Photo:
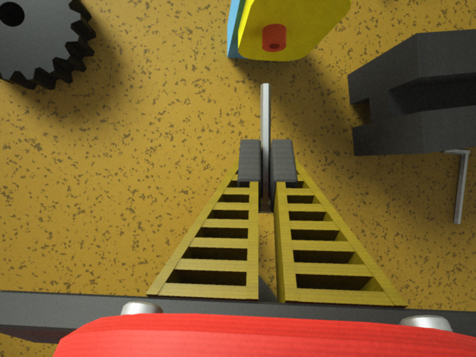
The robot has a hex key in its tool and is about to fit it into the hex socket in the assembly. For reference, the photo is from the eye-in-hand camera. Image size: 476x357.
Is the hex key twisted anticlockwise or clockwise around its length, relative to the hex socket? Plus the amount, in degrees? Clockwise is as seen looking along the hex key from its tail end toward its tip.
Hard to tell from this view: probably between 28° clockwise and 17° anticlockwise. I'd look again from closer, or from another side.
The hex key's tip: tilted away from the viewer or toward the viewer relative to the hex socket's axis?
away
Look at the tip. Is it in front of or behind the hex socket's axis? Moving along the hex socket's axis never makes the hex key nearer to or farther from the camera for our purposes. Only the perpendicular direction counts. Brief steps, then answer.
Tip at (265, 84), hex socket at (274, 46)
Gap along the axis ≈ 11.5 mm
Pushed straight in, it lands at (266, 45)
Its miss has a component of 2.0 px toward the viewer
Scale that way ≈ 1.55 px/mm
Offset = 2.0 / 1.55 = 1.3 mm
Final answer: in front
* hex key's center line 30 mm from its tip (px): (265, 184)
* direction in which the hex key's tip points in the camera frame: [0.00, -1.00, -0.01]
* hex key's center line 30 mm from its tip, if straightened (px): (264, 183)
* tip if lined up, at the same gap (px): (273, 85)
